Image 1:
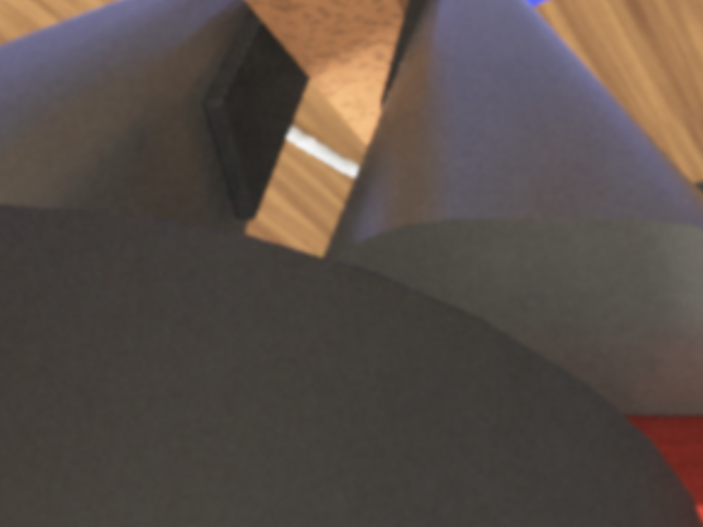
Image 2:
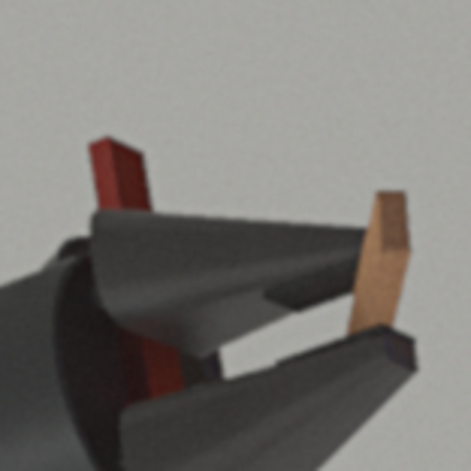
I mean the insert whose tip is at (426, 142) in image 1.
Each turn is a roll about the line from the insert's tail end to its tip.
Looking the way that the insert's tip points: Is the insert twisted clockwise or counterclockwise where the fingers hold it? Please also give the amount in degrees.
6° counterclockwise
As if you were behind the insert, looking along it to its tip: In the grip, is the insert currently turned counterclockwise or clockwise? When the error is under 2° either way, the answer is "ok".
counterclockwise
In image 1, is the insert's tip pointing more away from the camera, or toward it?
away
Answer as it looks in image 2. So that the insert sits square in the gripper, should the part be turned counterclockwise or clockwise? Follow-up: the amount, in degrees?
6° counterclockwise
